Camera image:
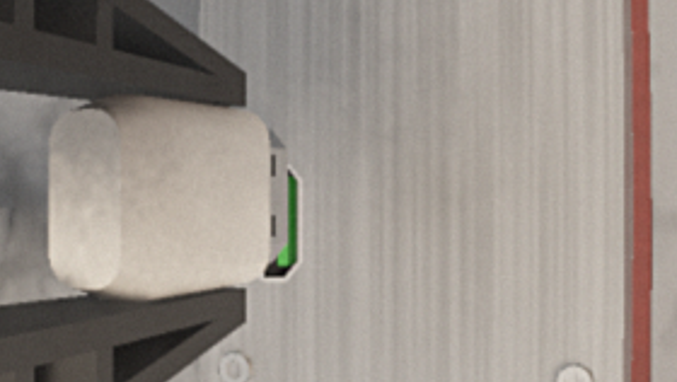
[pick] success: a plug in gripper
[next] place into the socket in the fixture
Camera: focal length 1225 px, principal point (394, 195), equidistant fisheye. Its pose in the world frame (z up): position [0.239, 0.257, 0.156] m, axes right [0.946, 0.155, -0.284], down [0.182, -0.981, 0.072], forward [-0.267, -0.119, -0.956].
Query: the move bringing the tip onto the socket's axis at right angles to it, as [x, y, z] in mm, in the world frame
[-6.7, -4.4, 0.2]
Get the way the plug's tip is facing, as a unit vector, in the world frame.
[0.01, -0.06, -1.00]
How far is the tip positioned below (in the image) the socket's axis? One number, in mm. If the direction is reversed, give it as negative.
-2.9
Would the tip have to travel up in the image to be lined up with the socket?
no
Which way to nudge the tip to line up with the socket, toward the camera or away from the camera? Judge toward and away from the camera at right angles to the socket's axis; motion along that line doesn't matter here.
away
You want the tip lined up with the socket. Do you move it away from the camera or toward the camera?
away
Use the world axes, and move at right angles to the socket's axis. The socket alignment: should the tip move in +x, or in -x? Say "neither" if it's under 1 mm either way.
-x
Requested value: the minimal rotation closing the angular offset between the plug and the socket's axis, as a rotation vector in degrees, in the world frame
[0, 0, 0]
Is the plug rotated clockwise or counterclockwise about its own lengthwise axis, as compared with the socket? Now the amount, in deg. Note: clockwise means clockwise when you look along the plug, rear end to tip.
0 degrees
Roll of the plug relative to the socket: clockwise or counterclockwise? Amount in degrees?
0 degrees
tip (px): (268, 195)
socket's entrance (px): (280, 220)
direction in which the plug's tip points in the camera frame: [0.28, -0.01, 0.96]
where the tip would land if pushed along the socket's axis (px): (336, 195)
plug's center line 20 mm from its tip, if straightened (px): (185, 195)
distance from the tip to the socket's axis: 8.0 mm
